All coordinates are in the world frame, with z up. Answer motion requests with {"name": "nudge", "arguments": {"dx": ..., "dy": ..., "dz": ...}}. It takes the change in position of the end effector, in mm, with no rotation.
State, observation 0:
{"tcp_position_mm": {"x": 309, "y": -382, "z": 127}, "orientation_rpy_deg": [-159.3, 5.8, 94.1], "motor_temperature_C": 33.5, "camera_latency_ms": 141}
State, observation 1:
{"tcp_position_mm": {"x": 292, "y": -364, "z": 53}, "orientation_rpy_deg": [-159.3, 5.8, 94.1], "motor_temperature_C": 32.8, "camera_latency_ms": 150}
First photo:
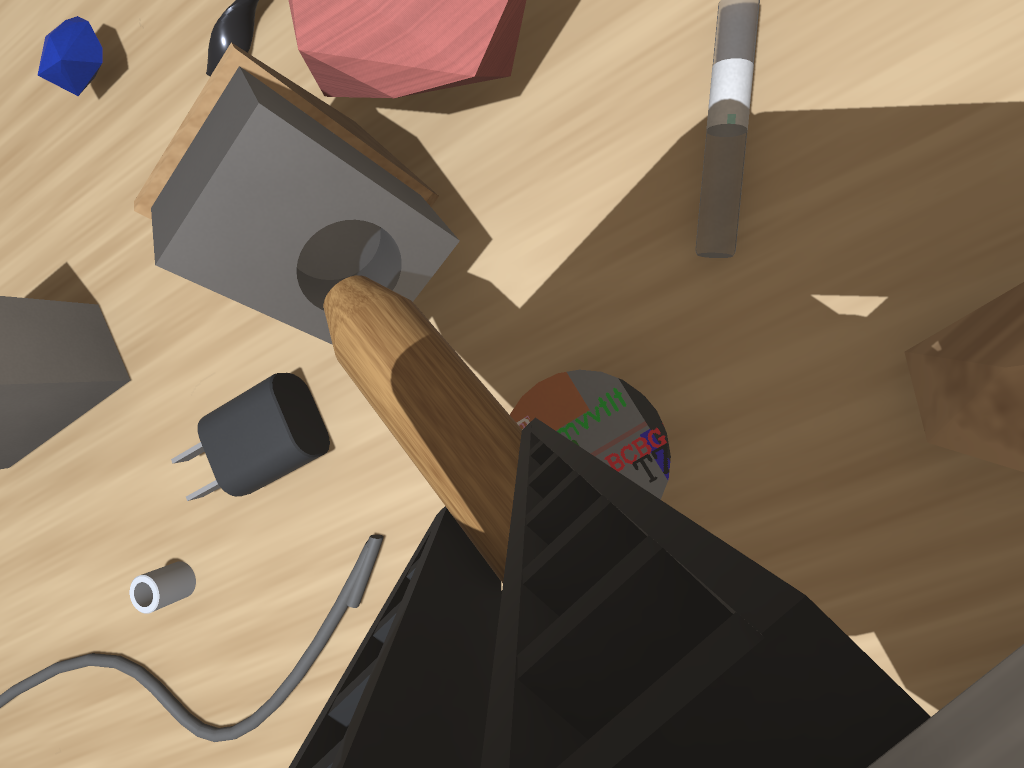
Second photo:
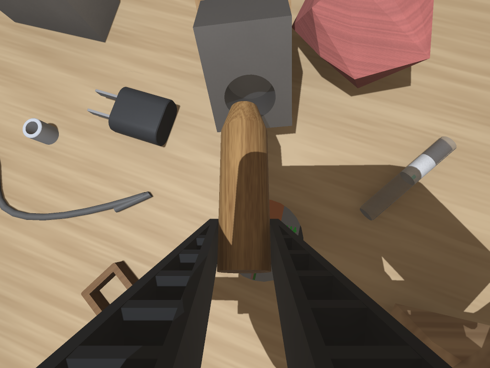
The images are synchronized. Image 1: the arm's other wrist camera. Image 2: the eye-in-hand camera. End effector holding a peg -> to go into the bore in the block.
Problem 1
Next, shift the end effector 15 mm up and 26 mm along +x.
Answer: {"name": "nudge", "arguments": {"dx": 26, "dy": 0, "dz": 15}}
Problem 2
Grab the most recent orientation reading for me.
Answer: [-159.3, 5.8, 94.1]
